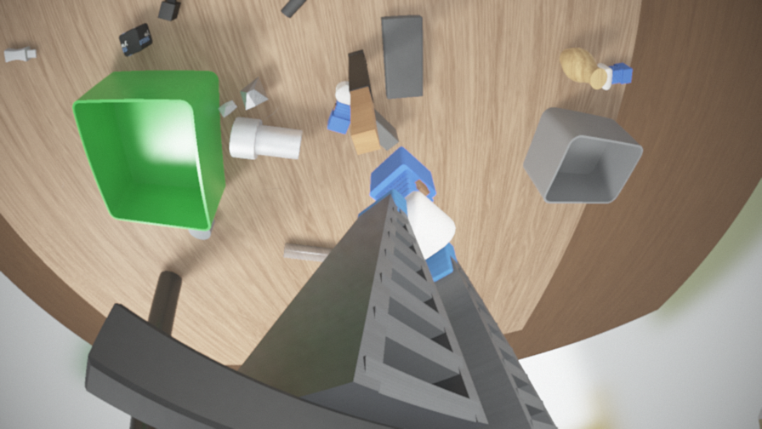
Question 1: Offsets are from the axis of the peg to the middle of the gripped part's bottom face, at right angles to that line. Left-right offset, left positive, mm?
-13.3 mm
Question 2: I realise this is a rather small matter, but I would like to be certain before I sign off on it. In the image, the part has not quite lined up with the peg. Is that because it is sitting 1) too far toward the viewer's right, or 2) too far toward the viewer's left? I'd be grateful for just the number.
1
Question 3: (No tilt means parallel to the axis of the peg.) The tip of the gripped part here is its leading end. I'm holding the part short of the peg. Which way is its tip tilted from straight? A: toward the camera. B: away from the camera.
B
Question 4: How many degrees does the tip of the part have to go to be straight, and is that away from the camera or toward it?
8°, toward the camera
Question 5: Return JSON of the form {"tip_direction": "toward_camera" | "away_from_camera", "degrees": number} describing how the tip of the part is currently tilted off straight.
{"tip_direction": "away_from_camera", "degrees": 8}
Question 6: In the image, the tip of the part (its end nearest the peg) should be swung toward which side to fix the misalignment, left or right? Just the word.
left
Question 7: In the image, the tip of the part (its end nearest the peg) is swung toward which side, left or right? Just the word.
right
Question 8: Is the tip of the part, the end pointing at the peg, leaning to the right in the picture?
Yes
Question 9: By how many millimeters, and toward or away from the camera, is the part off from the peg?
3.6 mm toward the camera.
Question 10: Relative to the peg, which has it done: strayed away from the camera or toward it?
toward
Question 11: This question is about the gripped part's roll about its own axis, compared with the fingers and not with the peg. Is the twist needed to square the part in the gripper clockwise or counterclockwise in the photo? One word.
clockwise
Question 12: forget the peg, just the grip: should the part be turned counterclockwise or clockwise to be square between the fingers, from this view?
clockwise
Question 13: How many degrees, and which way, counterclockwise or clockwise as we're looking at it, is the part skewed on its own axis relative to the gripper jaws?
5 degrees counterclockwise
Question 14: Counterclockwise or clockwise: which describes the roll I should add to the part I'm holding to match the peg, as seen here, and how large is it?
Clockwise, 32°.
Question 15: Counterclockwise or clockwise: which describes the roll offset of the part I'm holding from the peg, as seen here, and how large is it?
Counterclockwise, 32°.
